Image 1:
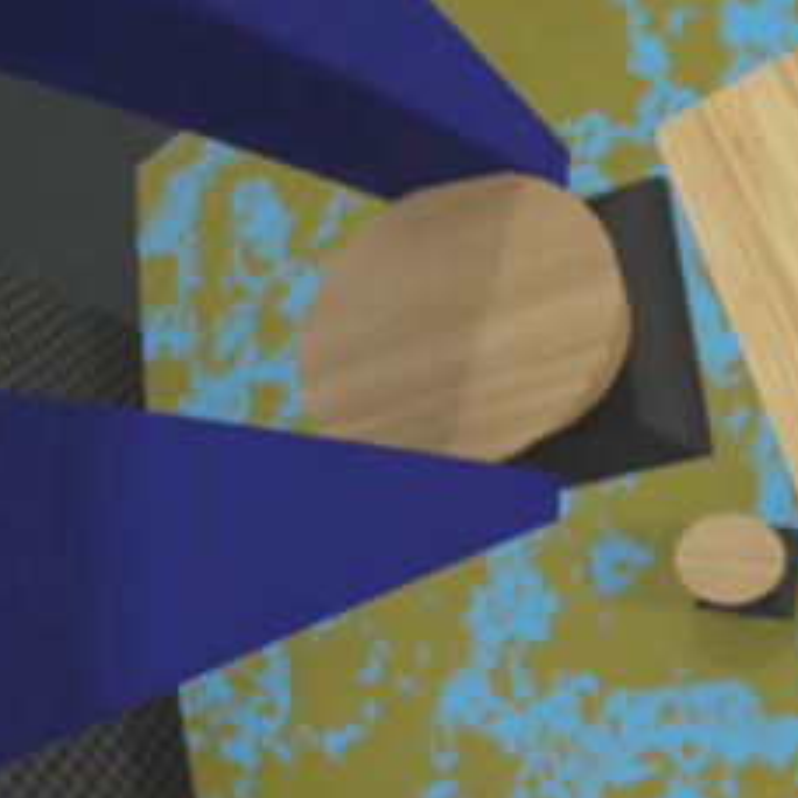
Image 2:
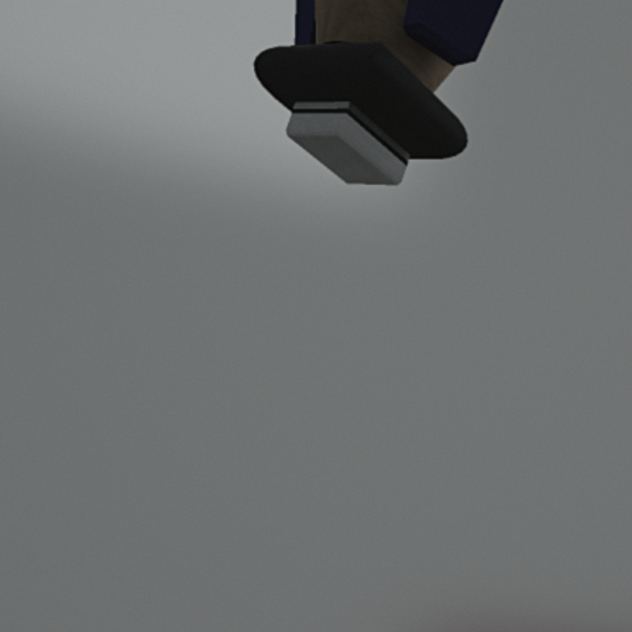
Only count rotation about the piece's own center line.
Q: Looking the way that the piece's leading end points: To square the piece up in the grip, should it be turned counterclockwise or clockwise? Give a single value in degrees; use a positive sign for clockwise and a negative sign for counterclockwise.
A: 10

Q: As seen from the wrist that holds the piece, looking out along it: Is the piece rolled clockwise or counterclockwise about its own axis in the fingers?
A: counterclockwise

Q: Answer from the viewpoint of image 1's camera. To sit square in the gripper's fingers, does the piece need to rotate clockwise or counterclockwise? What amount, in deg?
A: clockwise, 10°

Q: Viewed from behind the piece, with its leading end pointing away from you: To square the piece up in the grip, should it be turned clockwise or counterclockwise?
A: clockwise
